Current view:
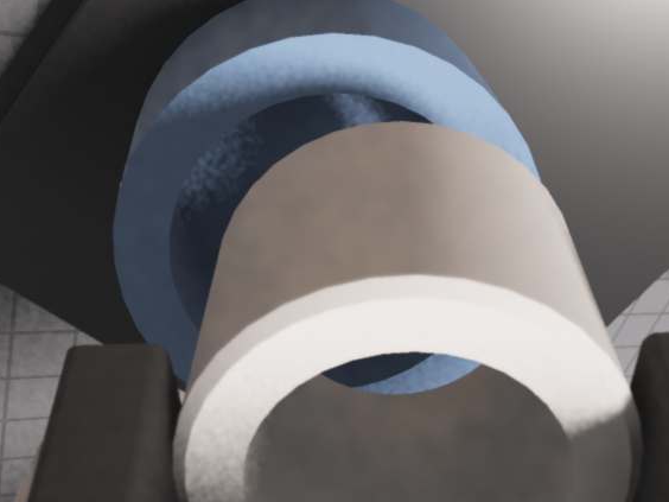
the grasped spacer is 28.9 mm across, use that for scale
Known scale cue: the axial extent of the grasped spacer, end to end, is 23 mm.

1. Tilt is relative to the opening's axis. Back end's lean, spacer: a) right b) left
b
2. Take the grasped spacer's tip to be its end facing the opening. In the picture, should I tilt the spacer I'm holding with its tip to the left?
Yes
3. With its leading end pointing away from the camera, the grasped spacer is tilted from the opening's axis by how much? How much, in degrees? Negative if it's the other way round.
-1
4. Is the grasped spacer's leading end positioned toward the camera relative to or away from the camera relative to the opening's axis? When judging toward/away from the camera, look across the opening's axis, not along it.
toward
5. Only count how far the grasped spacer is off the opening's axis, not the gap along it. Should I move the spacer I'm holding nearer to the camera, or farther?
I should move it farther.
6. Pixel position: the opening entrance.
[334, 254]
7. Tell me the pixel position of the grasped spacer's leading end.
[396, 293]
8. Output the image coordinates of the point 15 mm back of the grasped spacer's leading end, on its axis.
[403, 407]
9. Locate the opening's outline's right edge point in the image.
[492, 217]
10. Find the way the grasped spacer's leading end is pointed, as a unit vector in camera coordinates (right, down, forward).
[-0.01, -0.58, 0.82]
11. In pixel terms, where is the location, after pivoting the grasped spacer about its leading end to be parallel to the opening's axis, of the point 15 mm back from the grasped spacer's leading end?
[425, 399]
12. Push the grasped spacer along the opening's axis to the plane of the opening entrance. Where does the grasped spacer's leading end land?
[380, 237]
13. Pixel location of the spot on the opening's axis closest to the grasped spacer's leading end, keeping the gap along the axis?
[345, 312]
